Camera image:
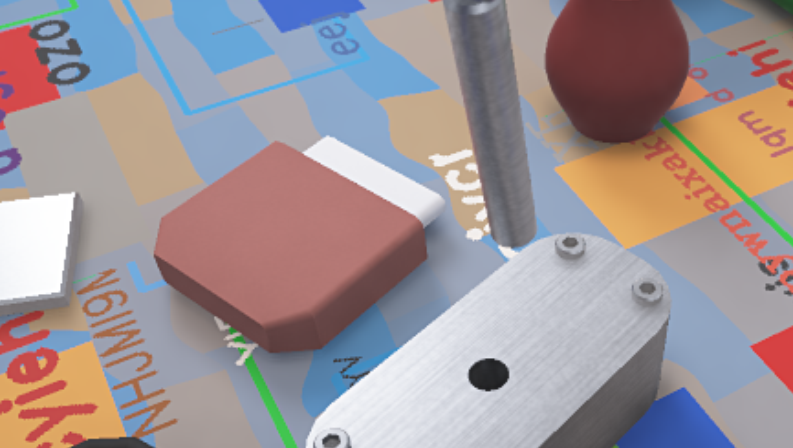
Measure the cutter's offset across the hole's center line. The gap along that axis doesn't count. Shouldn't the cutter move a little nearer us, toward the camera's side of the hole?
No
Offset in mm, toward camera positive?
2.9 mm
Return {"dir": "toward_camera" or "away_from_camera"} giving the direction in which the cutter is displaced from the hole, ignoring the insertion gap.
{"dir": "toward_camera"}
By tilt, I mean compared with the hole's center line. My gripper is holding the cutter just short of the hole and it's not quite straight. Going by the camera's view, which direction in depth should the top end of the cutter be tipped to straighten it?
Away from the camera
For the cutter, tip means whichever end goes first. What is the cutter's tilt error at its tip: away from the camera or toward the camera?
The tip is off by 8° away from the camera.
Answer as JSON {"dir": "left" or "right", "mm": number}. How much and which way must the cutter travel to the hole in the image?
{"dir": "left", "mm": 4.0}
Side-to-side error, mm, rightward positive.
4.0 mm
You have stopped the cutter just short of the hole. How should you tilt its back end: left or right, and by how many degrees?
Right, 5°
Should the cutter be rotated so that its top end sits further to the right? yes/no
yes
